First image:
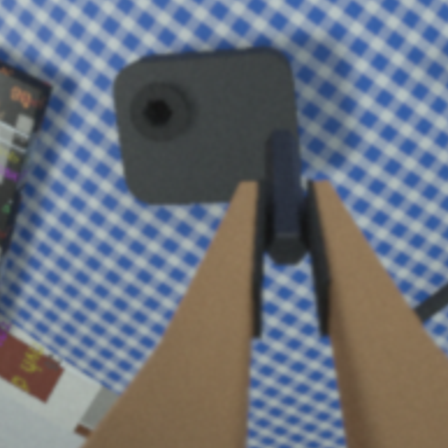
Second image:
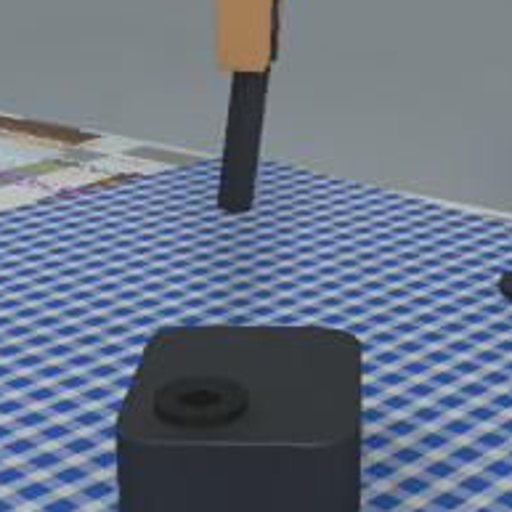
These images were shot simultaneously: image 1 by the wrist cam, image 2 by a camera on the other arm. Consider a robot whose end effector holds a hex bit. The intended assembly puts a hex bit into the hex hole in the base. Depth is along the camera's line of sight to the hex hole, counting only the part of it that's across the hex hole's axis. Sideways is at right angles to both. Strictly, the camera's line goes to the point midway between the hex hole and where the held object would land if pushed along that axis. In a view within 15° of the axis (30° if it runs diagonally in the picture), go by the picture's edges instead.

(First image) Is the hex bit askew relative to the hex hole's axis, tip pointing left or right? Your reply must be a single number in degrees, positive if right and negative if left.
-3
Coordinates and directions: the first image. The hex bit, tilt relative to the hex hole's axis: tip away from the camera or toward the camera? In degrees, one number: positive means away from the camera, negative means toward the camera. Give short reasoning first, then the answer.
If it were straight, the hex bit would be seen about 17° from end-on
It's seen about 24° from end-on
Its back end leans 24 - 17 = 7° away from the camera, so its tip points toward the camera
So: -7
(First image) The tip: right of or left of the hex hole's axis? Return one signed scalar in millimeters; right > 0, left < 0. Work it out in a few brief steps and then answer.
Tip at (281, 142), hex hole at (158, 113)
Gap along the axis ≈ 31.4 mm
Pushed straight in, it lands at (280, 116)
Its miss has a component of 114.2 px right
Scale that way ≈ 2.87 px/mm
Offset = 114.2 / 2.87 = 39.8 mm
So: 39.8
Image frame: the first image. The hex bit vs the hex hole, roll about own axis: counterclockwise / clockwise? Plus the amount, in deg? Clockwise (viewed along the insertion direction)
clockwise, 5°
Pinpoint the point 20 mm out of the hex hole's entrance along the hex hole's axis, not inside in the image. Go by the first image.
(145, 128)
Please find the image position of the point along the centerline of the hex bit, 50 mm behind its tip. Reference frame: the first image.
(286, 237)
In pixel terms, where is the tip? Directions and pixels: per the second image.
(234, 208)
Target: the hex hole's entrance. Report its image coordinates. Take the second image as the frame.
(201, 395)
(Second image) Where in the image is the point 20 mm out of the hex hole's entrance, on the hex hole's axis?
(199, 313)
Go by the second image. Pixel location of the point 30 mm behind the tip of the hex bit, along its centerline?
(248, 92)
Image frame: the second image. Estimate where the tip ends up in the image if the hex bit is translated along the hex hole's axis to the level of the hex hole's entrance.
(235, 323)
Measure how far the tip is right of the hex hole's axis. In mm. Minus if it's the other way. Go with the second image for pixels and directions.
8.7
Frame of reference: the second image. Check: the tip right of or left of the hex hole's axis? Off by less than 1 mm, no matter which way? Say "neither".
right
